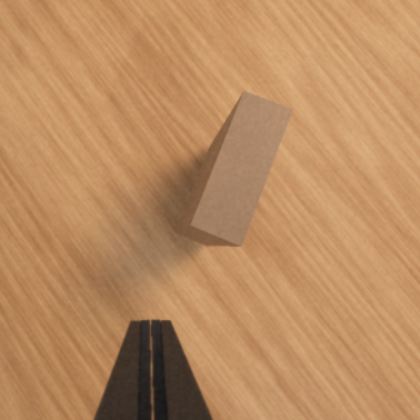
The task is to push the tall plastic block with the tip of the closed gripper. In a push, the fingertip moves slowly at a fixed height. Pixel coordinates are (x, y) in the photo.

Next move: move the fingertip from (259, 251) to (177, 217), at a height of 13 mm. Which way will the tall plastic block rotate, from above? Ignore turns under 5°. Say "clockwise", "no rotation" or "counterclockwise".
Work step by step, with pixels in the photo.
In the photo, it goes mostly left.
The center of mass is at (221, 184). Projected to the push's height, it's at (210, 193).
The push's line passes below the center of mass.
Pushing left, below the center of mass, turns it clockwise.
Answer: clockwise
